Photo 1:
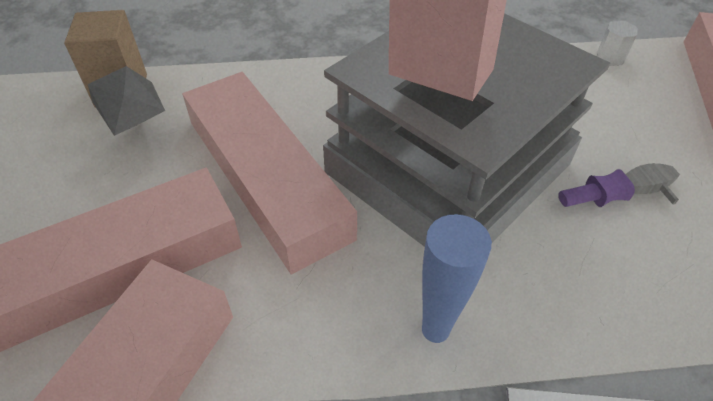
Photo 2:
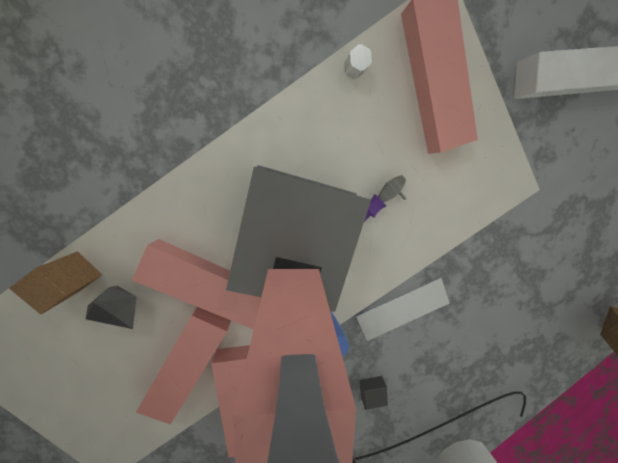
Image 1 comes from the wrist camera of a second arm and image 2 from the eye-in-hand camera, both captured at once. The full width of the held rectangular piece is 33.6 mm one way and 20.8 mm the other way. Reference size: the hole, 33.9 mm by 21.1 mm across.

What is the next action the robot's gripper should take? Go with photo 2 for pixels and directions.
Swing the held rectangular piece's back end 2° right, pivoting on its tip. Twist it 14° clockwise, as seen from its back end. Shift the held rectangular piece 2.1 mm right and 0.9 mm closer to the camera. Then push it straight in.
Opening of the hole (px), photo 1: (443, 95)
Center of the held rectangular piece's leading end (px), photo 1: (440, 71)
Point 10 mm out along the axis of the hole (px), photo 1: (446, 75)
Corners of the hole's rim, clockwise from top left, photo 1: (393, 88), (426, 65), (494, 103), (461, 129)
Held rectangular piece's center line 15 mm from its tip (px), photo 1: (444, 36)
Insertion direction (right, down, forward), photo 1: [-0.01, 0.64, 0.77]
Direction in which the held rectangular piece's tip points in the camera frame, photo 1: [0.03, 0.65, 0.76]
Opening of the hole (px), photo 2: (295, 275)
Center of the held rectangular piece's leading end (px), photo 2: (293, 283)
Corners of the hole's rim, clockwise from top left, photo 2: (275, 256), (322, 267), (314, 293), (268, 284)
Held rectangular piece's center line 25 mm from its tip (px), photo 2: (293, 300)
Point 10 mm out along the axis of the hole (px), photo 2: (296, 281)
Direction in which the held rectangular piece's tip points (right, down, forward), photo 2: [-0.08, -0.25, 0.97]
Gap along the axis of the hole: 11.4 mm
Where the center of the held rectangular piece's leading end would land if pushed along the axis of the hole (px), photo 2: (292, 277)
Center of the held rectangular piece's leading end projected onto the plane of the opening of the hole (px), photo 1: (437, 95)
